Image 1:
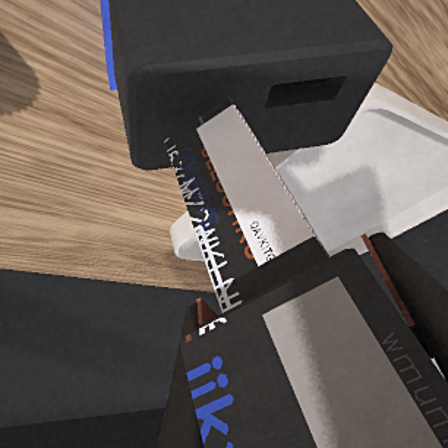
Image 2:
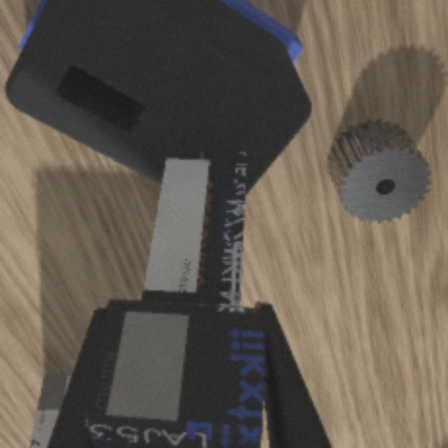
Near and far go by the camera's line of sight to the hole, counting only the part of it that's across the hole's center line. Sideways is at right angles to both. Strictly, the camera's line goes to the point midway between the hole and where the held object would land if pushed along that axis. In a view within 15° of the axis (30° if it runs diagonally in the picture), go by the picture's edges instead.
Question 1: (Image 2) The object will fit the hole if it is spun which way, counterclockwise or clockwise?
clockwise

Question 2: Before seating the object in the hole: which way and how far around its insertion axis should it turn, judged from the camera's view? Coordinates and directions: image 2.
clockwise 34.0°

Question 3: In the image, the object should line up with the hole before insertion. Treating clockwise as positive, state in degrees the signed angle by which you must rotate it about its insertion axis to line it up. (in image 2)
+34.0°

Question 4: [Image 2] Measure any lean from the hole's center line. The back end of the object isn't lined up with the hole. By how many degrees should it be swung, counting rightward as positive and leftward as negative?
+6.3°

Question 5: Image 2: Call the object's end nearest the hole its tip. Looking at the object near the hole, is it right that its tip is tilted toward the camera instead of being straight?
Yes

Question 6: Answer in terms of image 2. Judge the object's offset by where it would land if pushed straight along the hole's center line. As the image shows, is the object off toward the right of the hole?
Yes

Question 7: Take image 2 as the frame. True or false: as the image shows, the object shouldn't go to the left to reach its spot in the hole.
False

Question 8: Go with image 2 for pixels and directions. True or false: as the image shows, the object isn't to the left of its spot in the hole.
True

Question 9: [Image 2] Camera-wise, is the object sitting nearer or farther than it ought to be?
farther

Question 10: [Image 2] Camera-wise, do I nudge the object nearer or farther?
nearer
